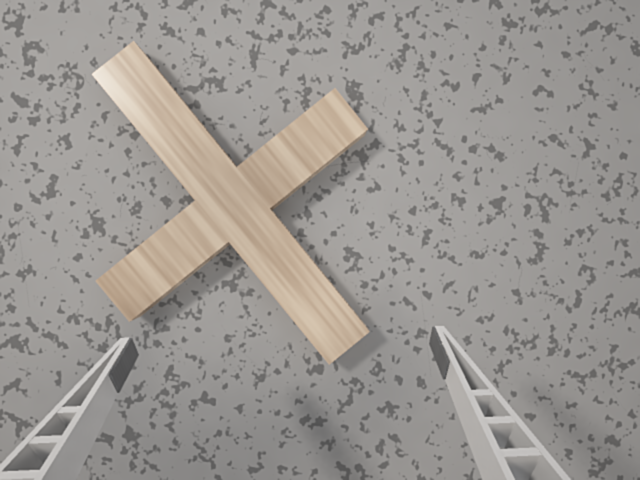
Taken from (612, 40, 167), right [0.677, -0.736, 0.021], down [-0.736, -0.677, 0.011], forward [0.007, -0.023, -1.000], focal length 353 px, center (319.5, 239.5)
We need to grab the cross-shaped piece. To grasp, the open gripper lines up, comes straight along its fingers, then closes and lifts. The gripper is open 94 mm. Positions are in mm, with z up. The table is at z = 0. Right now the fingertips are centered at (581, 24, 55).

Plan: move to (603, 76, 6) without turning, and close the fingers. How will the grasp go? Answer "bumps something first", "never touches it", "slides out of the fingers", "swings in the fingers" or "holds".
holds

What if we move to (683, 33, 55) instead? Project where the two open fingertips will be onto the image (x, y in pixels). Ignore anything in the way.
(333, 91) and (622, 84)

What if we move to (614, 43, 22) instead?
(193, 229) and (423, 222)

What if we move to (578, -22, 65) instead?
(228, 470) and (548, 455)
